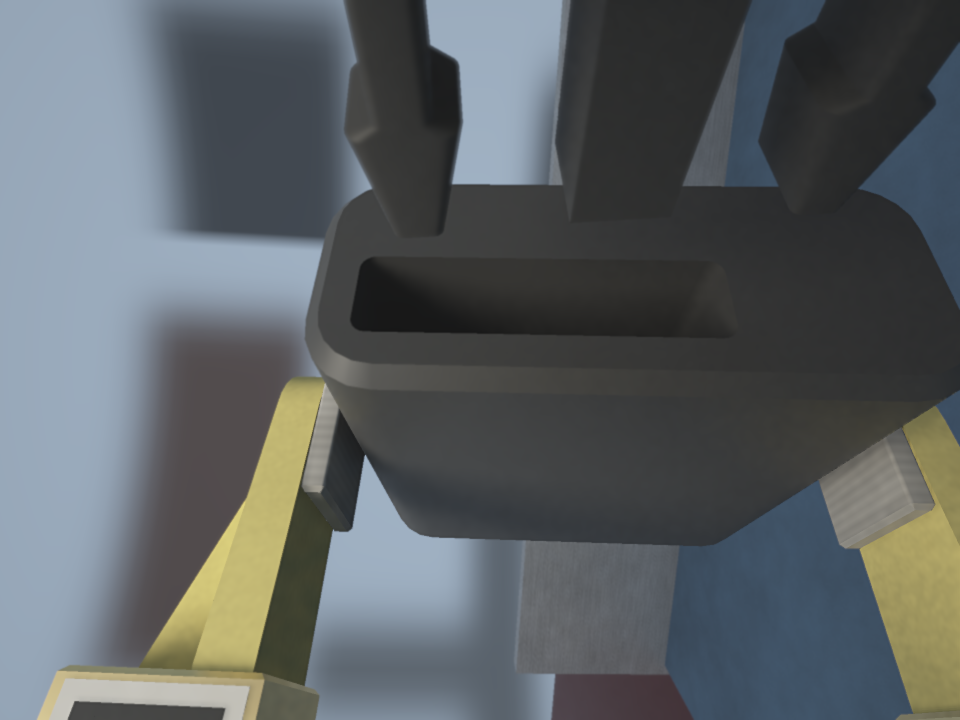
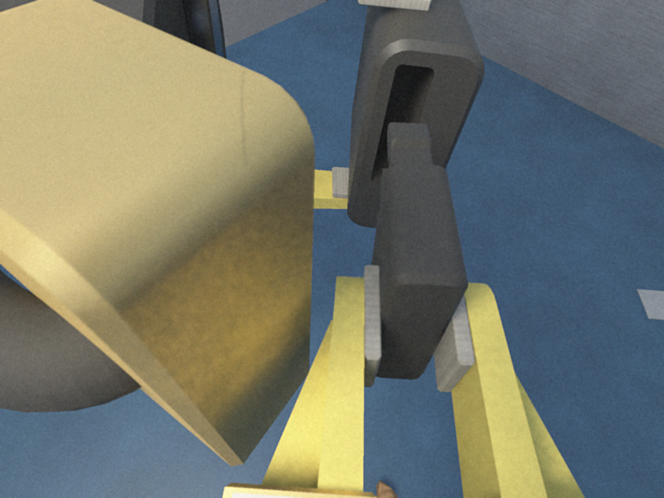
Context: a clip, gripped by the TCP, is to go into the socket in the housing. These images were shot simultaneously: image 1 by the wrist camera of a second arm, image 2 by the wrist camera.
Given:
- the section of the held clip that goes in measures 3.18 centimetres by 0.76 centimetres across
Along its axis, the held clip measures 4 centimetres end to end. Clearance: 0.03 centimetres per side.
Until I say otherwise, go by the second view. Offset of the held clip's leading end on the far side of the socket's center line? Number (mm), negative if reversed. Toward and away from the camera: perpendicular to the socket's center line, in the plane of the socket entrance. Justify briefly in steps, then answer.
The second view: leading end at (398, 178), socket at (398, 132)
The first view: leading end at (608, 183), socket at (540, 295)
Let g be the gap along the axis, d the offset away from the second view's camera, and s the offset to the right in the second view
s ≈ -0.8 mm
In the second view it looks 9.9 mm out along the axis: 0.57 g + 0.82 d + 0.01 s = 9.9
In the first view it looks 3.6 mm across the axis (right is positive): 0.92 d - 0.39 s = 3.6
Solving: g = 12.2 mm, d = 3.6 mm
So: +3.6
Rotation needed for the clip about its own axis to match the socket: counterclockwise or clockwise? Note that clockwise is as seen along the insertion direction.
Clockwise
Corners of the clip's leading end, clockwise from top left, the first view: (396, 157), (800, 134), (841, 212), (394, 238)
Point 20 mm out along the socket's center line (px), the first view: (567, 74)
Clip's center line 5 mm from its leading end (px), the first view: (623, 118)
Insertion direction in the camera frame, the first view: [0.02, 0.51, 0.86]
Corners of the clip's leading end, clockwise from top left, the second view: (388, 122), (427, 123), (405, 221), (375, 220)
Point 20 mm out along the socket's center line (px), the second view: (403, 190)
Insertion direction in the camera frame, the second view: [0.06, -0.78, 0.62]
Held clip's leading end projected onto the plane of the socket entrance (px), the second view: (395, 145)
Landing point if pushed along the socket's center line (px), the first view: (583, 293)
